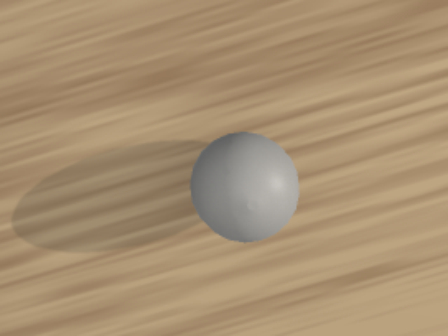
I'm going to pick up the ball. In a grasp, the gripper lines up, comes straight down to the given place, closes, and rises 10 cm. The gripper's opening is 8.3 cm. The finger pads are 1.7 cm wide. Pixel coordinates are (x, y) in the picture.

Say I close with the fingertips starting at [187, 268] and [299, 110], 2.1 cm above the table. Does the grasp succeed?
Yes.
